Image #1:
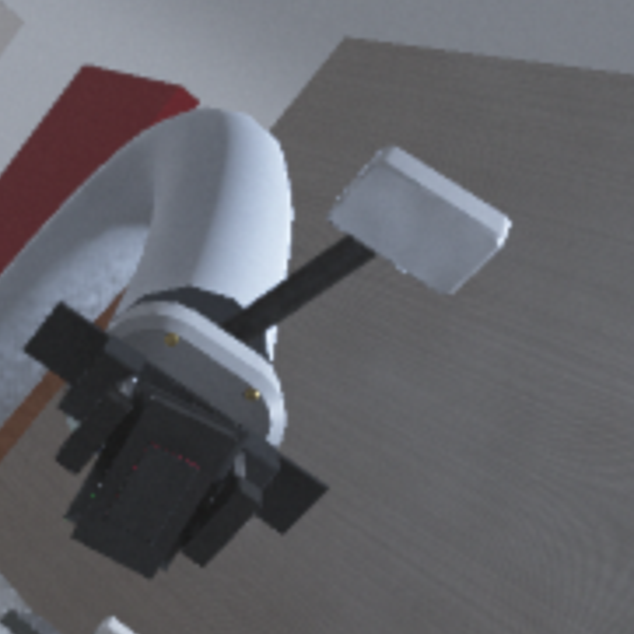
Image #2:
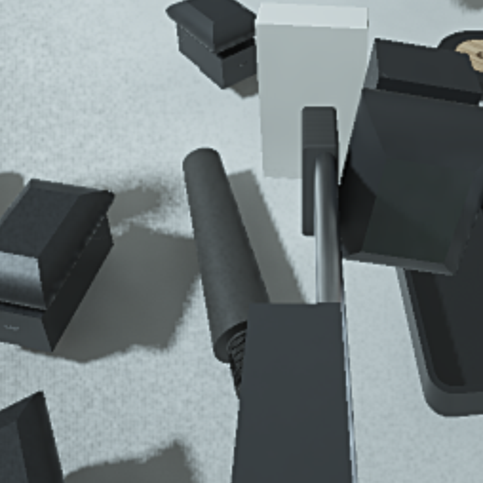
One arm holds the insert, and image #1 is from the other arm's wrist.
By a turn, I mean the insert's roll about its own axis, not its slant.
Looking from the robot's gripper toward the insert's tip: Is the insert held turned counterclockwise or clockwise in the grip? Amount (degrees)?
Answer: clockwise, 9.5°
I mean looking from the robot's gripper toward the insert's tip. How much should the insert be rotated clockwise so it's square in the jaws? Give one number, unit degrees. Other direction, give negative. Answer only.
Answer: -9.5
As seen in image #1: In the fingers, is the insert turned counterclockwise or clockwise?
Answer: counterclockwise
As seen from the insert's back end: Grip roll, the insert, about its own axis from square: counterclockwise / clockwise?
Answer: clockwise
